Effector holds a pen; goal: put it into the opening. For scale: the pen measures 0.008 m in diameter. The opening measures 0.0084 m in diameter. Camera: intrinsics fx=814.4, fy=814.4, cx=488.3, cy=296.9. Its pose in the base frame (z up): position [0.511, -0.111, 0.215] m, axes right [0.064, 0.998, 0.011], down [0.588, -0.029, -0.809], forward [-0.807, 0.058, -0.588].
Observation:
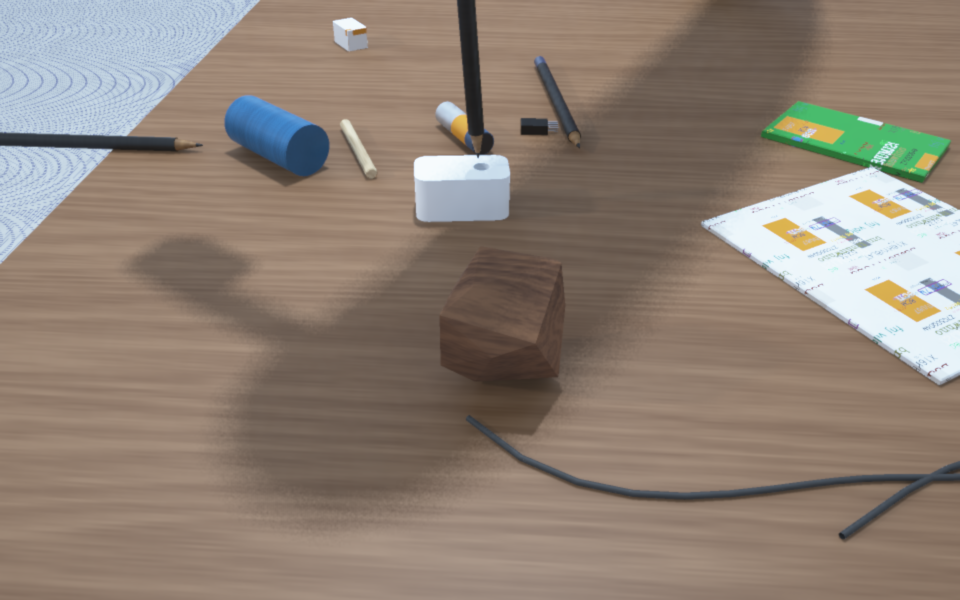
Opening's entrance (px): (481, 166)
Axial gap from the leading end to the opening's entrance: 0.5 cm
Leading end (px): (478, 158)
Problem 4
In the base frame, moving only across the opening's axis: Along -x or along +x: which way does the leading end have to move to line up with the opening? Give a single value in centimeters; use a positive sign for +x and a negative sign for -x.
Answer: 0.0
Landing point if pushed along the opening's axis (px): (478, 166)
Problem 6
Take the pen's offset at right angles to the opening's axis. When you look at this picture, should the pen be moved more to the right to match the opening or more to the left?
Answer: right
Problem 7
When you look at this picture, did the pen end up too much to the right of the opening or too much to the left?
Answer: left
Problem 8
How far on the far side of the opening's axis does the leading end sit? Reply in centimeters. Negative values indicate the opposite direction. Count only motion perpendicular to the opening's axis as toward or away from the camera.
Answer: 0.0
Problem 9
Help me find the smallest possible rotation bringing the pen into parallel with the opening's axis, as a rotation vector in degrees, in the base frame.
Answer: [-4, -7, 0]
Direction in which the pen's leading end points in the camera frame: [0.06, 0.73, 0.69]
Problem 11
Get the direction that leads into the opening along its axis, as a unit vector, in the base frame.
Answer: [0.00, 0.00, -1.00]
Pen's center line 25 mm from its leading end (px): (474, 114)
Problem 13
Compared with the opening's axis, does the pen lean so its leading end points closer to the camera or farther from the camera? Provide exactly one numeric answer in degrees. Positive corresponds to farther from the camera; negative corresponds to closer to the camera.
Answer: 7
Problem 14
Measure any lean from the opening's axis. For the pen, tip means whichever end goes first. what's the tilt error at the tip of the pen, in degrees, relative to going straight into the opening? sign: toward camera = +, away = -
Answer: -7°
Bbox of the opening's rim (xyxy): [473, 162, 489, 170]
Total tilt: 8°
